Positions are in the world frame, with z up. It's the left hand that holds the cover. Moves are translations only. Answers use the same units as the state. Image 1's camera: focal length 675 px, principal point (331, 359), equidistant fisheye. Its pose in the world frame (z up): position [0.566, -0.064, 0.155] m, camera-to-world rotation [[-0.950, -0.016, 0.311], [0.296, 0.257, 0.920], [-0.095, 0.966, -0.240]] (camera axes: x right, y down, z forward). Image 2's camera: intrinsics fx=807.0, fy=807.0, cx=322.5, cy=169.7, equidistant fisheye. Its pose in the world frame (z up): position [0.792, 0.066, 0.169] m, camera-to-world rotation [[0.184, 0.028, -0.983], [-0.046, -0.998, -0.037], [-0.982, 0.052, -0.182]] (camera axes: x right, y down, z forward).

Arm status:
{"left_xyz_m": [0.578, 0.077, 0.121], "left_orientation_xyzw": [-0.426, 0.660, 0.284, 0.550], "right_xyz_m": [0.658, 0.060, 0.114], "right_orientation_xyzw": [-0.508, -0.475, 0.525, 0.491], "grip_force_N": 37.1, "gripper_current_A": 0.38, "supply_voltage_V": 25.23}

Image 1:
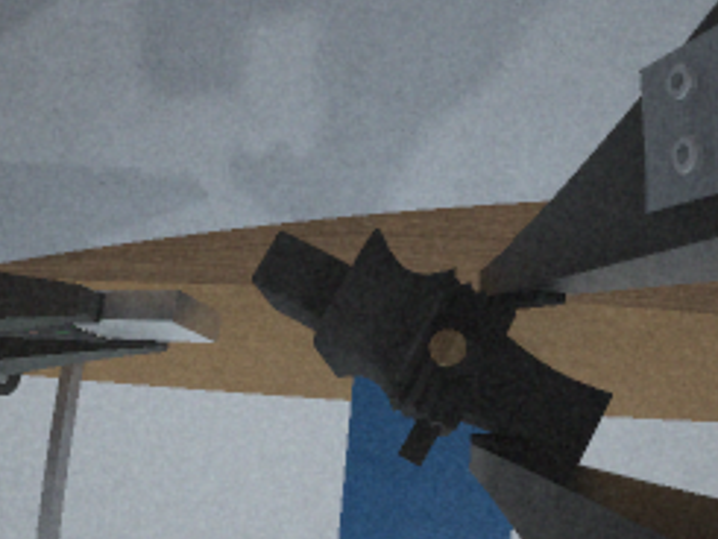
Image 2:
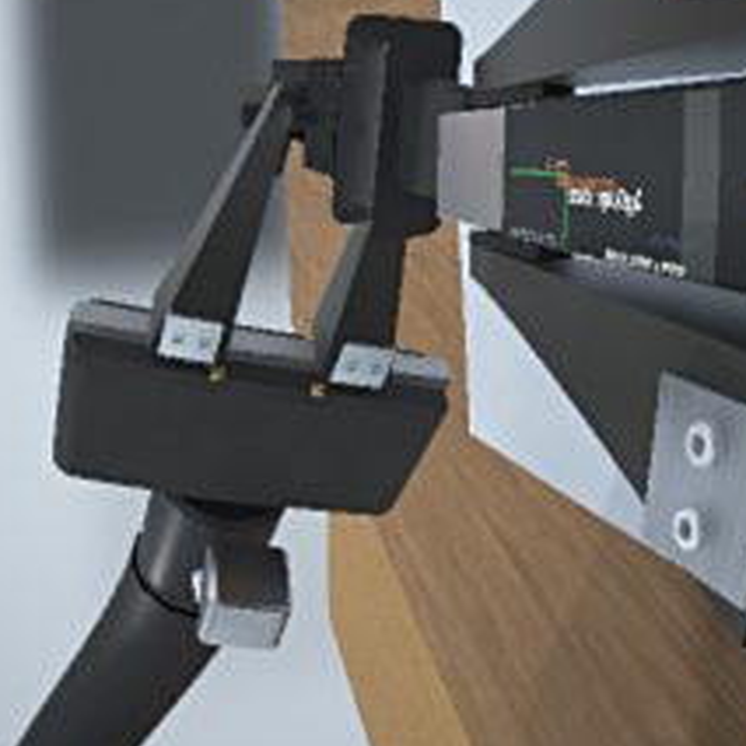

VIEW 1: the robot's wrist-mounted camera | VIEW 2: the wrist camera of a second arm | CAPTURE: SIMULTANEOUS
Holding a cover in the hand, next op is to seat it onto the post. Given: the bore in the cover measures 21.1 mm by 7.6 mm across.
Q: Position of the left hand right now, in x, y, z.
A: [0.578, 0.077, 0.121]
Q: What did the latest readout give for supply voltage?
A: 25.23 V
